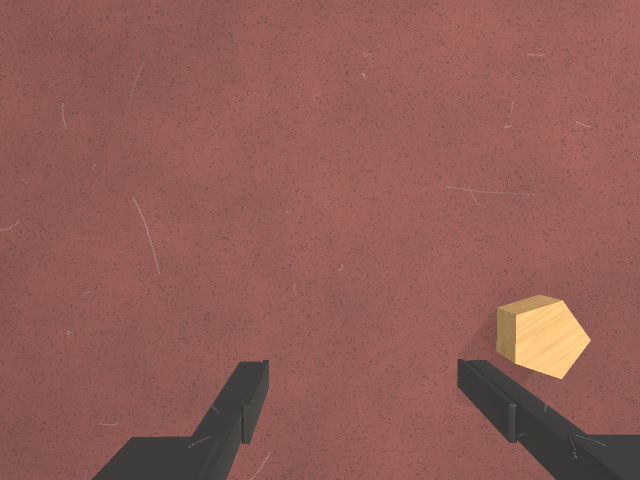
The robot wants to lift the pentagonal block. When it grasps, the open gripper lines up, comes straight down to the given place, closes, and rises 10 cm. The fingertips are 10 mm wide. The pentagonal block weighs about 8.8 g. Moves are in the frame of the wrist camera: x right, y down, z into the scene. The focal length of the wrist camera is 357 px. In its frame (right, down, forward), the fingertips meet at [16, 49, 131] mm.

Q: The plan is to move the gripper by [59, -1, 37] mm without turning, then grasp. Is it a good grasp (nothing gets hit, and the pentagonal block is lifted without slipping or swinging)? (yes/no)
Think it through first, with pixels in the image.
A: Open fingertips: [404, 341] and [551, 341]
Their height above the table: 11 mm
Way in: a finger hits the pentagonal block at [560, 334].
Answer: no

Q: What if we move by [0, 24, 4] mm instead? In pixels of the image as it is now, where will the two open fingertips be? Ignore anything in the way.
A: [270, 431] and [452, 430]

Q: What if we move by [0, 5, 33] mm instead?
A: [279, 358] and [429, 357]

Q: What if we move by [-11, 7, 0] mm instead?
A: [239, 392] and [427, 391]

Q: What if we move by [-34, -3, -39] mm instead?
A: [116, 416] and [382, 415]
